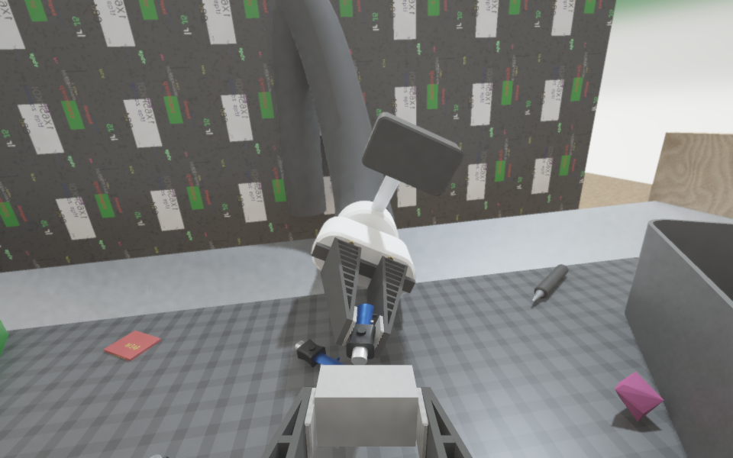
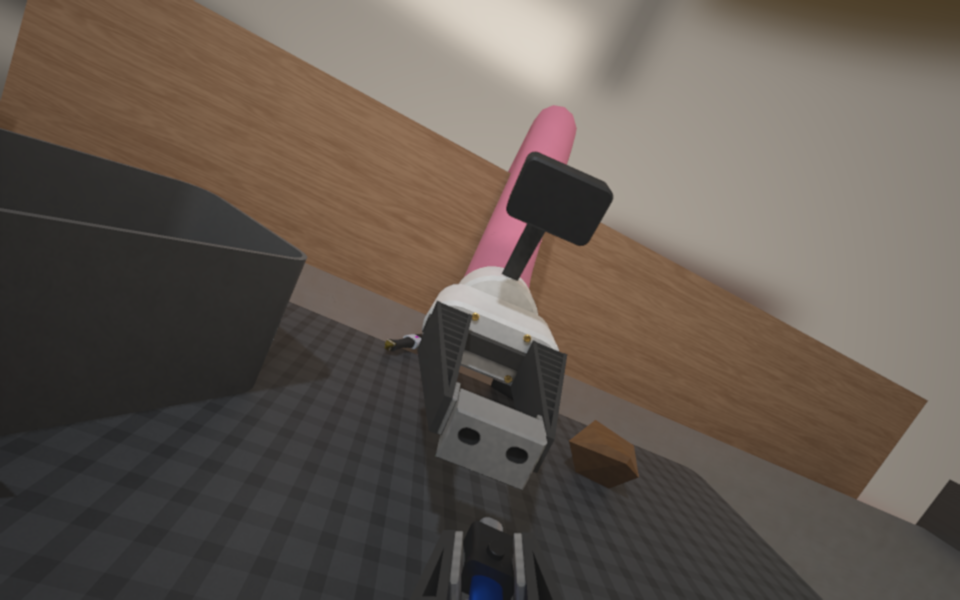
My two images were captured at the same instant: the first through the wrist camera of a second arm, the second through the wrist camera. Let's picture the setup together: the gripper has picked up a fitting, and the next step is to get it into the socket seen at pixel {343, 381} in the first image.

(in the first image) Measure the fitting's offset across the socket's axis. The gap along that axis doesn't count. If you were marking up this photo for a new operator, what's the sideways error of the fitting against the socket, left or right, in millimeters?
Right, 6 mm
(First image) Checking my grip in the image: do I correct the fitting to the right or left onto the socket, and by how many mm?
Left, 6 mm
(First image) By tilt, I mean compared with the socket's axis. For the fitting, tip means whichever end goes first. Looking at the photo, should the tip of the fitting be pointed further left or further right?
It should be pointed further right.
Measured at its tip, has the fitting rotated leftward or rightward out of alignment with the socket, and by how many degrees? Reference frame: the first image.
Leftward, 4°
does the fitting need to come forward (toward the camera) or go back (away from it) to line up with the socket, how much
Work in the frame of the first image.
forward, 10 mm
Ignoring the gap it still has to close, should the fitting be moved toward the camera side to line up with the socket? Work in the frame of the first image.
Yes
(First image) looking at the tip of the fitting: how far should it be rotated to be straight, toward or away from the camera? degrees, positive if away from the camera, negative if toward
-5°
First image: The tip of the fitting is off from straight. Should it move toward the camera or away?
toward
